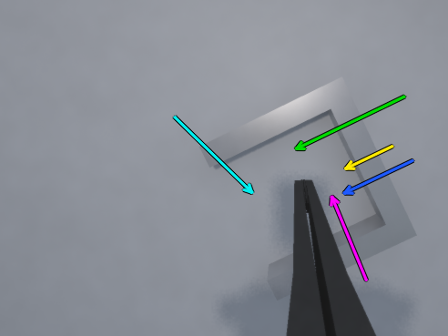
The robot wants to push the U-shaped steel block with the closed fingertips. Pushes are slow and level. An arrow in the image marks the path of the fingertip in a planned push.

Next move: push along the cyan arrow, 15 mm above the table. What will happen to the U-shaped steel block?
It slides, and turns counterclockwise by about 20° (seen from above).
